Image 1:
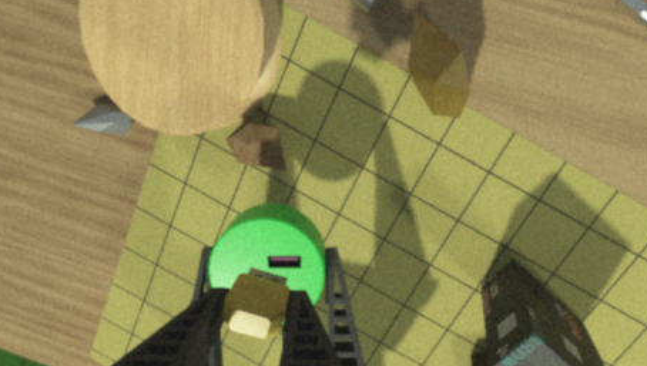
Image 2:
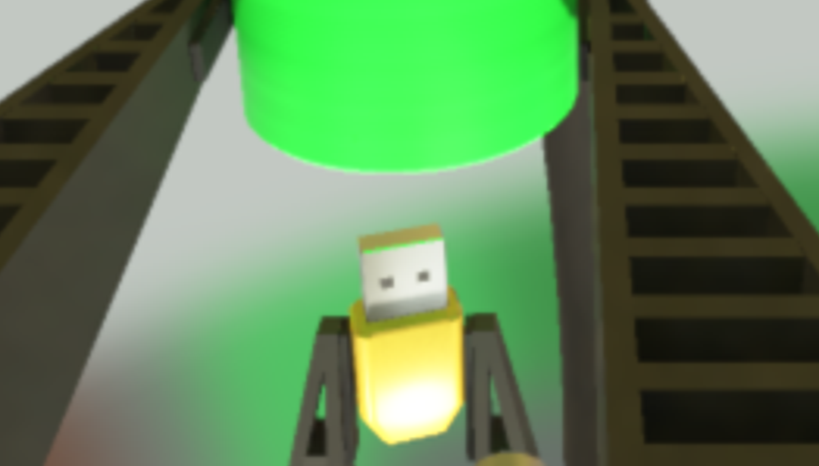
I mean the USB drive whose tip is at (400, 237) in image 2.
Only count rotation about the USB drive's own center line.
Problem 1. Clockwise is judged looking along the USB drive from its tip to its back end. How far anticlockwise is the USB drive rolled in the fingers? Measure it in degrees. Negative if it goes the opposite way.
+15.4
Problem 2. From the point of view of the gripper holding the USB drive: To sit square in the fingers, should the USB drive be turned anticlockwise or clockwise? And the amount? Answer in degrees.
anticlockwise, 15.4°
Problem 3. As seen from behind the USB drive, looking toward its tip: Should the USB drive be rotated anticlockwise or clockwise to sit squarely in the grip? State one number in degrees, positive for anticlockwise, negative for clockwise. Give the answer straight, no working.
+15.4
